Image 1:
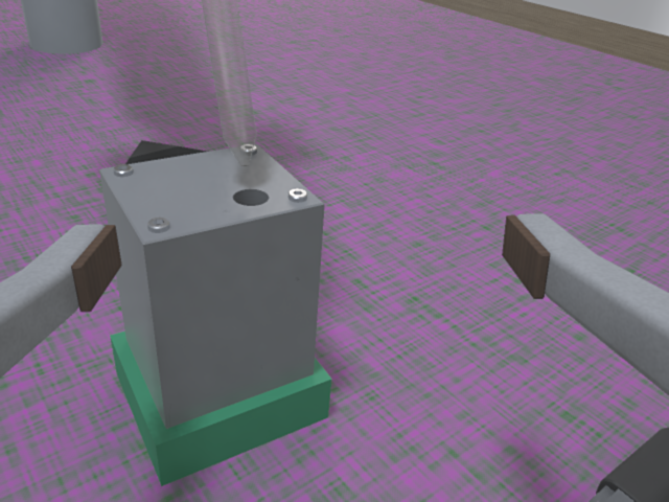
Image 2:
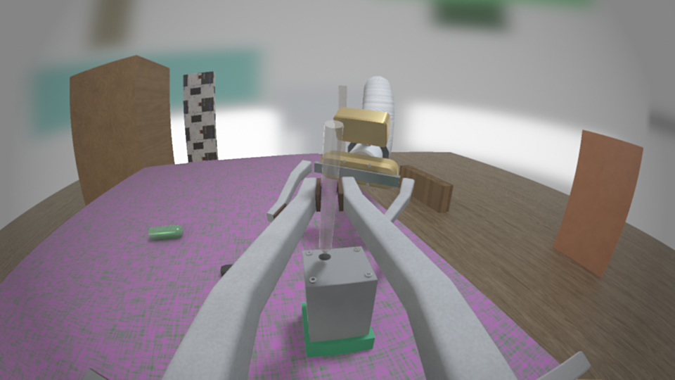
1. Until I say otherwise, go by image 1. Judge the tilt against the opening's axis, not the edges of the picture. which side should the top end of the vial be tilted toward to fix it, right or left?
right

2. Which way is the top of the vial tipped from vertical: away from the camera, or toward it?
away

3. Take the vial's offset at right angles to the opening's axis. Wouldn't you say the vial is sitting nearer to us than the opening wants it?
No

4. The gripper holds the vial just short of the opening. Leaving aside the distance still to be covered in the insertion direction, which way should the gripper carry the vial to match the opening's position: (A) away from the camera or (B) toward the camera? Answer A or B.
B

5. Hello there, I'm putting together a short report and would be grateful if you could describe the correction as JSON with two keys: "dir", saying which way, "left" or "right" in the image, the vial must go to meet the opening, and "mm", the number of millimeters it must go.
{"dir": "right", "mm": 2}
